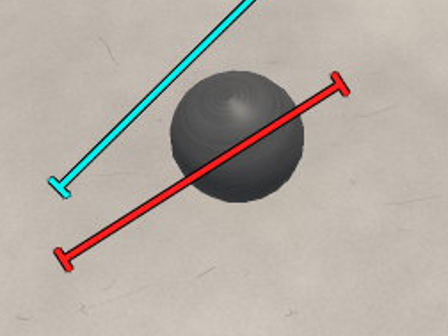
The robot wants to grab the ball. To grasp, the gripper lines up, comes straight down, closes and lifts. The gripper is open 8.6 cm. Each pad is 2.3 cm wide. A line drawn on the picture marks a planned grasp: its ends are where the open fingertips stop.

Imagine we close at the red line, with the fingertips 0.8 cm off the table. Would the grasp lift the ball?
Yes
